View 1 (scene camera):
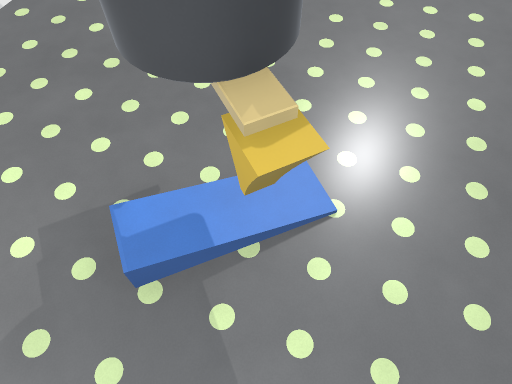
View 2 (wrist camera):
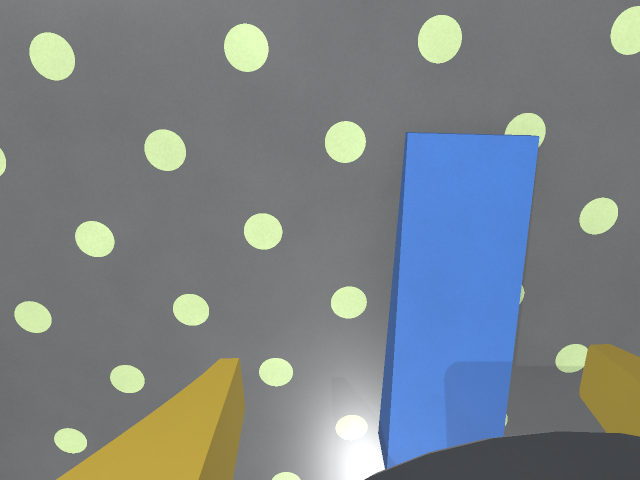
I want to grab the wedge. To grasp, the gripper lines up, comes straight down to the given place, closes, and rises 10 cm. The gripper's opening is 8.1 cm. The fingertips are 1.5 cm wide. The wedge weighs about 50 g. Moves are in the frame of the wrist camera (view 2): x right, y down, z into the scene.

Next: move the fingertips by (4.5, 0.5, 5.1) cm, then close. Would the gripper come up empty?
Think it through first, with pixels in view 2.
Open fingertips: (396, 350) and (624, 341)
Their height above the table: 0.6 cm
Way in: a finger hits the wedge at (392, 380).
Answer: Yes

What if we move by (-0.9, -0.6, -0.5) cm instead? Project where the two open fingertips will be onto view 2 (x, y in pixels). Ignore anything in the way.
(198, 362) and (556, 348)

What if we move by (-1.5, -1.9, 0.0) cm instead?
(178, 303) and (519, 290)

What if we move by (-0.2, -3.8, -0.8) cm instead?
(226, 221) and (595, 207)

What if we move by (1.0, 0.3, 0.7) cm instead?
(285, 385) and (604, 373)

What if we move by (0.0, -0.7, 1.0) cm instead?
(249, 343) and (560, 331)
